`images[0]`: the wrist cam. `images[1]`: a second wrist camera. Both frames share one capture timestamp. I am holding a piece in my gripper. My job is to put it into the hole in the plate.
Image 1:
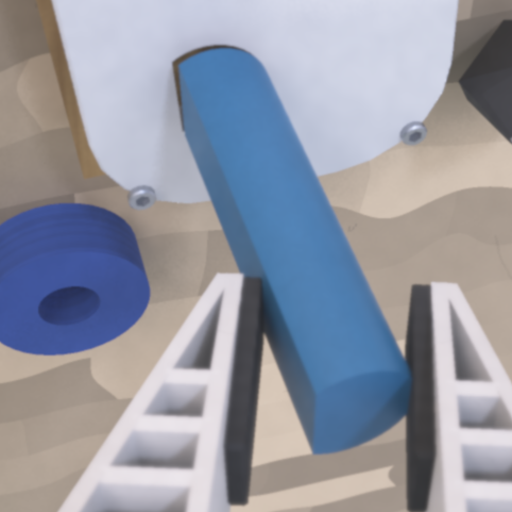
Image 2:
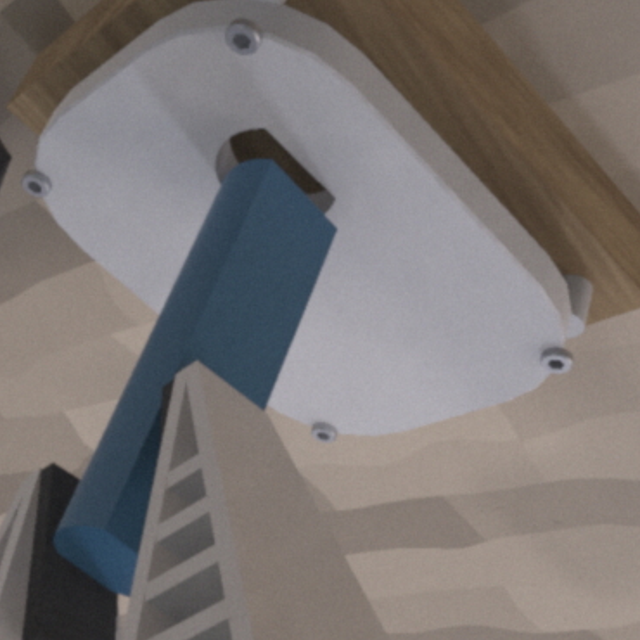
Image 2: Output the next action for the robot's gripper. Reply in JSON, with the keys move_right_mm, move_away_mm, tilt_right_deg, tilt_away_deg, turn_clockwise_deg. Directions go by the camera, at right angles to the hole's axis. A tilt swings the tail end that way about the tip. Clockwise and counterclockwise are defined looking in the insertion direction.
{"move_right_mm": -1.8, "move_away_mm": -1.0, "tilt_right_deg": 1, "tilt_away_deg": -2, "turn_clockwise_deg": -3}
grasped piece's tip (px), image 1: (213, 94)
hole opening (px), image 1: (210, 90)
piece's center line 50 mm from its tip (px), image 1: (345, 397)
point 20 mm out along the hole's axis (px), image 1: (249, 197)
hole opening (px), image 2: (275, 178)
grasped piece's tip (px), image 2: (279, 206)
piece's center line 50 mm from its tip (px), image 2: (130, 548)
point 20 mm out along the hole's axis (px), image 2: (225, 297)
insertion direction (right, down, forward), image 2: [0.34, -0.80, 0.50]
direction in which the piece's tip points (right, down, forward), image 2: [0.36, -0.81, 0.46]
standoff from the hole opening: 3.0 mm
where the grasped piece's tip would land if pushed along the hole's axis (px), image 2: (286, 189)
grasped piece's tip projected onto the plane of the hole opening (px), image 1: (208, 79)
